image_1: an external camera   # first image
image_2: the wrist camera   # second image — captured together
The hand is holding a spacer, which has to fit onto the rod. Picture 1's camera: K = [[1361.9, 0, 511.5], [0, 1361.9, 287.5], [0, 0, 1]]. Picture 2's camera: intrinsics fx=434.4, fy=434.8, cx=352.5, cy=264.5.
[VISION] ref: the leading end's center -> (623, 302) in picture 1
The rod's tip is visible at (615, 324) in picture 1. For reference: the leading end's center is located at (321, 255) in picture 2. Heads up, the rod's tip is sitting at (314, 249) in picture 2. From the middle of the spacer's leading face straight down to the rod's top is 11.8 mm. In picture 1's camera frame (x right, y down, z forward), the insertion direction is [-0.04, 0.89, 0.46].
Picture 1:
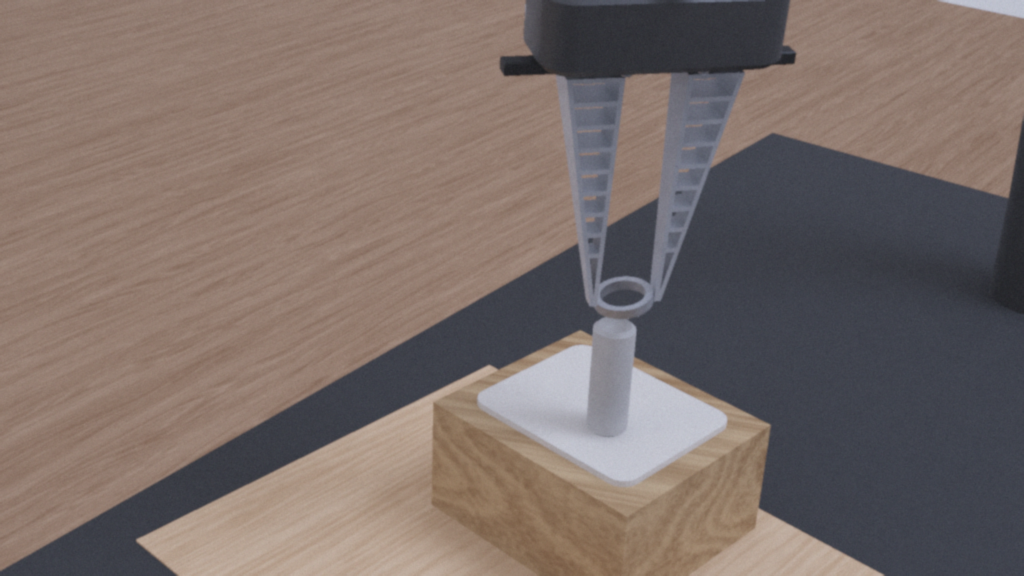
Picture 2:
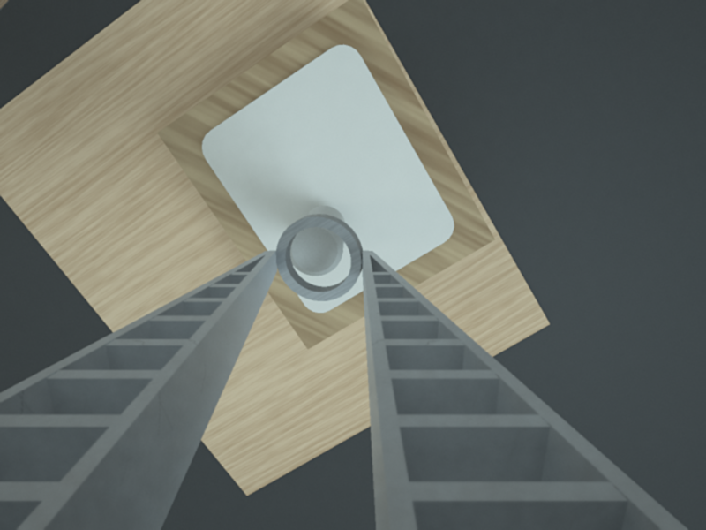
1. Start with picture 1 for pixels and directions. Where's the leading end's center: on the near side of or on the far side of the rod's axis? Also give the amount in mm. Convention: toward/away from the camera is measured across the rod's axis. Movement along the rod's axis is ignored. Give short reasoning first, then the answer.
Picture 1: leading end at (623, 302), rod at (615, 324)
Picture 2: leading end at (321, 255), rod at (314, 249)
Let g be the gap along the axis, d the offset away from picture 1's camera, and s the offset to the right in picture 1
s ≈ 3.1 mm
In picture 1 it looks 11.1 mm out along the axis: 0.88 g + 0.48 d = 11.1
In picture 2 it looks 0.9 mm out along the axis: 0.22 g - 0.97 d - 0.07 s = 0.9
Solving: g = 11.8 mm, d = 1.5 mm
Final answer: 1.5 mm to the far side

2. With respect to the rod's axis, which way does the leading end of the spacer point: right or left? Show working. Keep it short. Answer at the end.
Leading end at (623, 302)
10 mm back along its center line: (622, 285)
If it were straight, that would be at (625, 283)
The difference has a component of 3.0 px left
At about 2.11 px/mm, that's 3.0 / 2.11 = 1.4 mm
Its back end leans asin(1.4 / 10) = 8° that way, so its leading end points right
Final answer: Right

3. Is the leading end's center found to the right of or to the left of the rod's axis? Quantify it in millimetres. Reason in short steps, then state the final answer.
Leading end at (623, 302), rod at (615, 324)
Gap along the axis ≈ 11.8 mm
Pushed straight on, it lands at (621, 323)
Its miss has a component of 6.5 px right
Scale that way ≈ 2.08 px/mm
Offset = 6.5 / 2.08 = 3.1 mm
Final answer: 3.1 mm right

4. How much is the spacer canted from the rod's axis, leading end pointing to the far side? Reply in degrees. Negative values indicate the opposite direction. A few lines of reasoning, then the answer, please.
If it were straight, the spacer would be seen about 62° from end-on
It's seen about 55° from end-on
Its back end leans 62 - 55 = 7° to the near side, so its leading end points to the far side
Final answer: 7
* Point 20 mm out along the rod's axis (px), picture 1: (618, 288)
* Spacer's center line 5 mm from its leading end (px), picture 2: (317, 260)
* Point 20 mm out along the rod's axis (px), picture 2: (309, 262)
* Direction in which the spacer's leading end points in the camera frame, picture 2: [0.17, -0.29, 0.94]
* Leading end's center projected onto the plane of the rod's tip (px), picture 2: (323, 248)

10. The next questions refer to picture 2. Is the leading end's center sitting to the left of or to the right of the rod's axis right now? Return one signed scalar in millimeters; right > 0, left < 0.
3.4

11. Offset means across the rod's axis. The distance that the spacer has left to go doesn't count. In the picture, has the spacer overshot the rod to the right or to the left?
It has overshot to the right.
